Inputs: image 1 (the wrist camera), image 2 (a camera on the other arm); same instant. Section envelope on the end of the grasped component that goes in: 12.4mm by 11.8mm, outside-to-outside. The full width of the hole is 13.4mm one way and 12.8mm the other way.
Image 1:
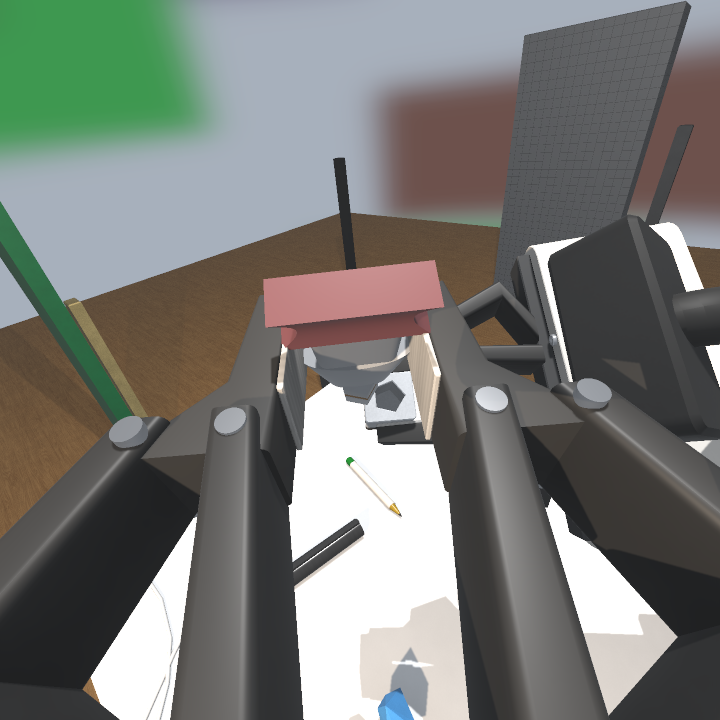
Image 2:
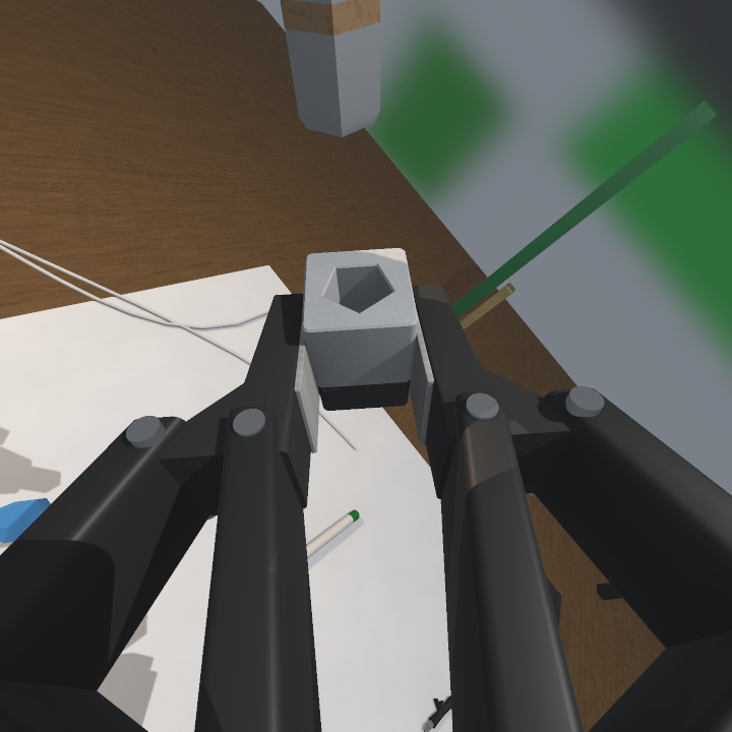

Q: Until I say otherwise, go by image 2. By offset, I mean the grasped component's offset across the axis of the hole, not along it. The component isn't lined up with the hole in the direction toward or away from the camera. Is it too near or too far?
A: Too far

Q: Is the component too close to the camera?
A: No.

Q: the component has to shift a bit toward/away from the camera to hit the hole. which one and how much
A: toward, 12 mm

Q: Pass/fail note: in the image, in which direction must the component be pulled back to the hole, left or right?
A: Right

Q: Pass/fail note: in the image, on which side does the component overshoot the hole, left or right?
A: Left

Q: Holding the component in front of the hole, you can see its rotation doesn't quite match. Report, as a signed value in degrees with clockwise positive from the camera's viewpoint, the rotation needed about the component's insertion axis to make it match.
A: +2.0 degrees
